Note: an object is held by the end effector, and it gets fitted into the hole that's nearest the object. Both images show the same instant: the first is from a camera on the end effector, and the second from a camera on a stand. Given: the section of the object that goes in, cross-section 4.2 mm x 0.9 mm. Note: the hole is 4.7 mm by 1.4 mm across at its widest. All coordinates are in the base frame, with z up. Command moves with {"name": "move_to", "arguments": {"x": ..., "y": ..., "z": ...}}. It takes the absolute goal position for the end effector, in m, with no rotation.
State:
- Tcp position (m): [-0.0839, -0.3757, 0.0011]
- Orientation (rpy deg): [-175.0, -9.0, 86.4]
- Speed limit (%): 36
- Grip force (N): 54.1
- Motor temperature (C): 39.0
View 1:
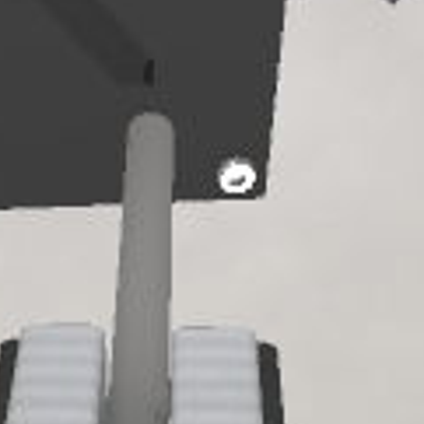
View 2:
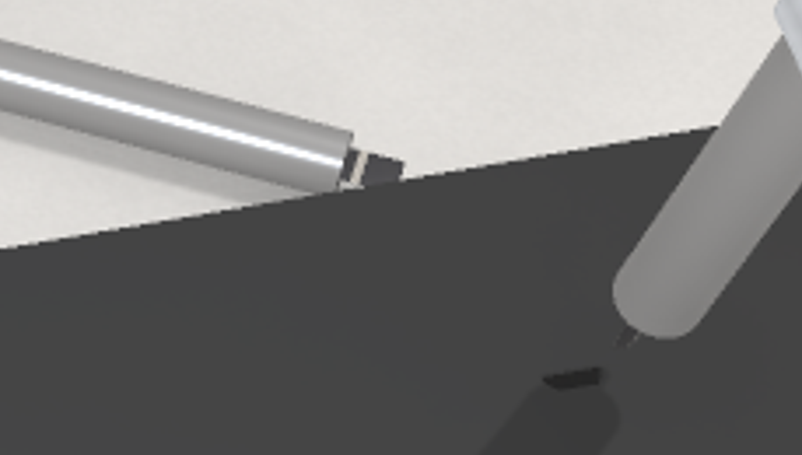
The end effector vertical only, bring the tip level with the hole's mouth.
{"name": "move_to", "arguments": {"x": -0.0839, "y": -0.3757, "z": -0.0029}}
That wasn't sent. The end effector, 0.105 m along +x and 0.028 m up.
{"name": "move_to", "arguments": {"x": 0.0211, "y": -0.3757, "z": 0.0291}}
